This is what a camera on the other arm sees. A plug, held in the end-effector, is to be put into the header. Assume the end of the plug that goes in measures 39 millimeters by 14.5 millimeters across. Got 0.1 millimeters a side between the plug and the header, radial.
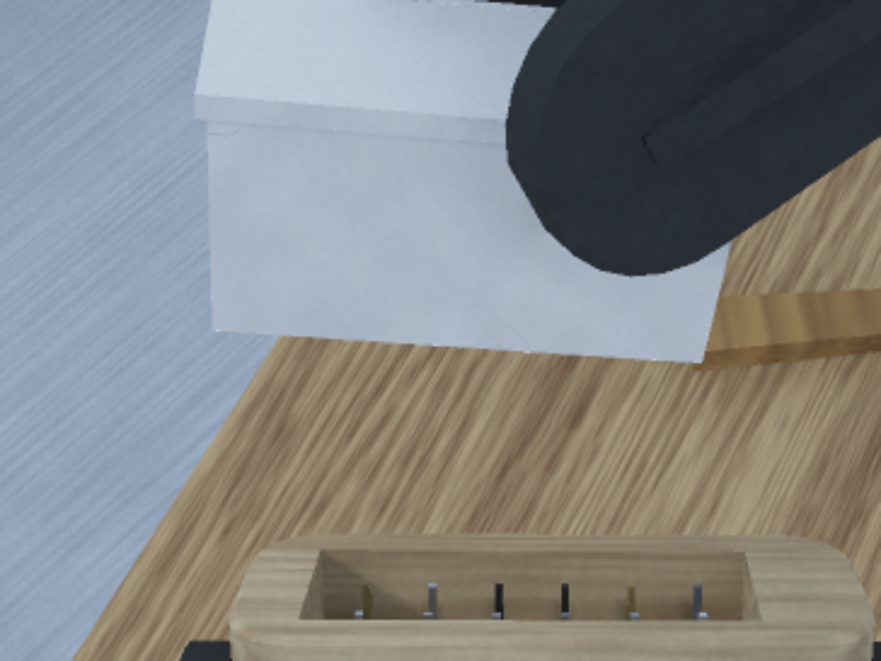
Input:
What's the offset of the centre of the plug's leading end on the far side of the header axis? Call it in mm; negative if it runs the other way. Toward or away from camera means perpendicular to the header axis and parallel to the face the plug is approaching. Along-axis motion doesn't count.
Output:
-0.1
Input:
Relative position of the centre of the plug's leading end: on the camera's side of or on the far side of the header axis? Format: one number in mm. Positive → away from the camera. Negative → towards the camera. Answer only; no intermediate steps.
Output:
-0.1
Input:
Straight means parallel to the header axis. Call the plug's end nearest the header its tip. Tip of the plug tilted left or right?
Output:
Left
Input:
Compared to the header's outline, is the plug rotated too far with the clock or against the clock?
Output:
against
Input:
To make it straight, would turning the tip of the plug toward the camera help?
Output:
Yes
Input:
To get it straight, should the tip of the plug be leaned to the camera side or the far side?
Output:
Lean it 24.3° to the camera side.
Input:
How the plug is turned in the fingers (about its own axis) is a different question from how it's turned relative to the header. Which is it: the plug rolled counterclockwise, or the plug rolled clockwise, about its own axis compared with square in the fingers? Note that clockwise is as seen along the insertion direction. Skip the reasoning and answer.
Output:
clockwise
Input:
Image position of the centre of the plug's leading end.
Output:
[460, 291]
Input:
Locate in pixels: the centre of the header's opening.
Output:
[531, 584]
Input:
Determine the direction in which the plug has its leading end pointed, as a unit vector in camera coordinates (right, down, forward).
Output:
[-0.13, 0.69, 0.71]
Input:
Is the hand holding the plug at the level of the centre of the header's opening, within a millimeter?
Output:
no
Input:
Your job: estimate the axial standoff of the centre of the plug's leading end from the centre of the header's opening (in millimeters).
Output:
26.6 mm
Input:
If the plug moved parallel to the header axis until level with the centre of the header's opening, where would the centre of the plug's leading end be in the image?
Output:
[465, 585]
